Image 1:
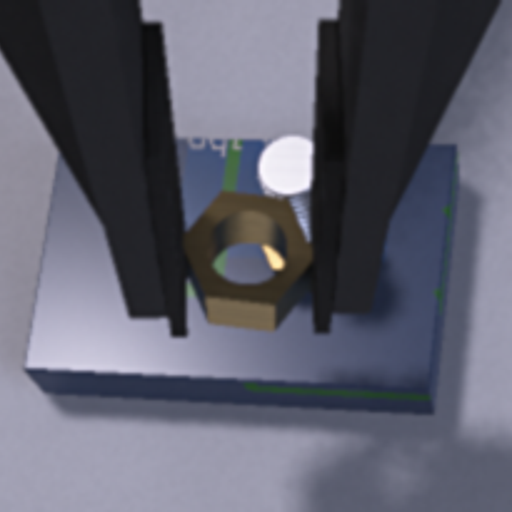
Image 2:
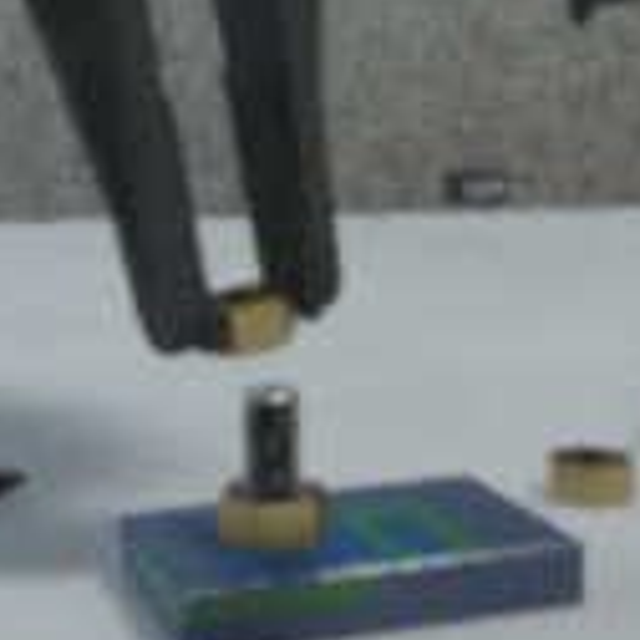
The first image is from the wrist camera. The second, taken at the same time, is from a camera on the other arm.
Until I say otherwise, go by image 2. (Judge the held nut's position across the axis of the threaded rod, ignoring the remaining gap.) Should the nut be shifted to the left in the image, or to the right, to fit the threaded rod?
It should be shifted to the right.
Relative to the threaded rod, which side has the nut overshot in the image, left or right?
Left
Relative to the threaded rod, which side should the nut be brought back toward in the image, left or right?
Right
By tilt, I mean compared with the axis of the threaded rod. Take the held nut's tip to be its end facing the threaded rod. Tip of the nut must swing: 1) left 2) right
1
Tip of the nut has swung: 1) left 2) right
2
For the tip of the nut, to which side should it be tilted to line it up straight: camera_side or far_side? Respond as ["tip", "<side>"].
["tip", "camera_side"]
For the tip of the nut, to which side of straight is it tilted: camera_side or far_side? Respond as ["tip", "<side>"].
["tip", "far_side"]
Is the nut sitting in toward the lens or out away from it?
out
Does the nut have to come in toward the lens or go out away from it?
in
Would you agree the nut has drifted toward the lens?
No
